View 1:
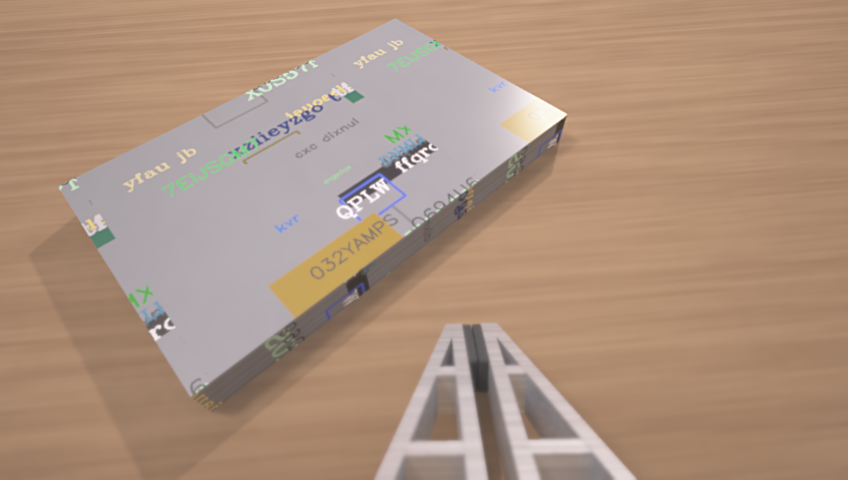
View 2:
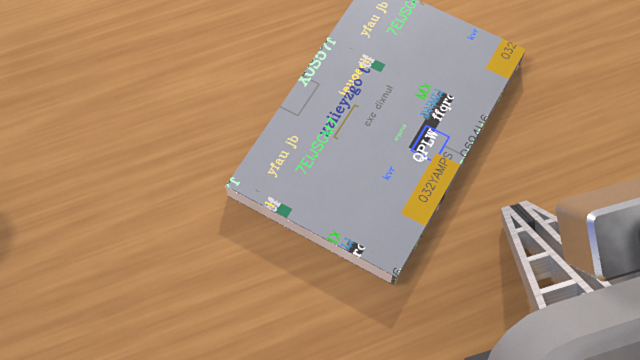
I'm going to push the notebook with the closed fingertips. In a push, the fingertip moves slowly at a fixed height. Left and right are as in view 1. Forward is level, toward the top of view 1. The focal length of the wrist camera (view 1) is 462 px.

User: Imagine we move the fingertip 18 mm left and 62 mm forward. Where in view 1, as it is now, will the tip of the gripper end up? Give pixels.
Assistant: [404, 166]

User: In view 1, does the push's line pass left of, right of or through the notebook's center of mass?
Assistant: Right of it

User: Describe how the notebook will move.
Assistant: It slides, and turns counterclockwise by about 15° (seen from above).
